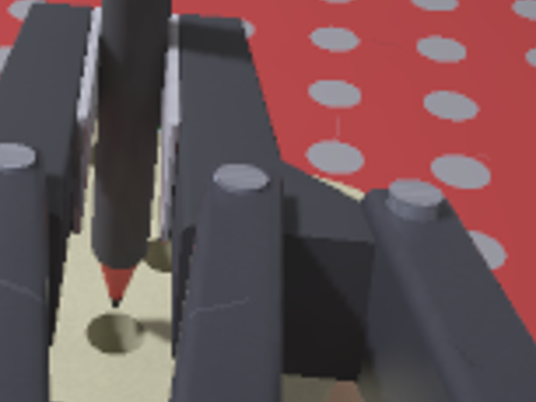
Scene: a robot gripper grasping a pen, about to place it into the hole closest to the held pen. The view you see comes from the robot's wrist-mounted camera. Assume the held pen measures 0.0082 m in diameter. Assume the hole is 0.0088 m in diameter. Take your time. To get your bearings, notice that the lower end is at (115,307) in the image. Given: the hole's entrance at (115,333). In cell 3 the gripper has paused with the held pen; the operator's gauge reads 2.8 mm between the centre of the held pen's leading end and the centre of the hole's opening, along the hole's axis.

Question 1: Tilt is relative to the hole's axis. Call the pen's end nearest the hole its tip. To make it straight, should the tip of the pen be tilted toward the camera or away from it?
The tip should be tilted 18.0° toward the camera.

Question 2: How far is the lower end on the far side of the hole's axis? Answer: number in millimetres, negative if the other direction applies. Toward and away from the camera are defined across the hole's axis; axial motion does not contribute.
2.3

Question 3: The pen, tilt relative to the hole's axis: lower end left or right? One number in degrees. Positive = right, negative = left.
-1.5
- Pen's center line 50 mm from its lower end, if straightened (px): (121,9)
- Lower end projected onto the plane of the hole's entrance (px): (115,322)
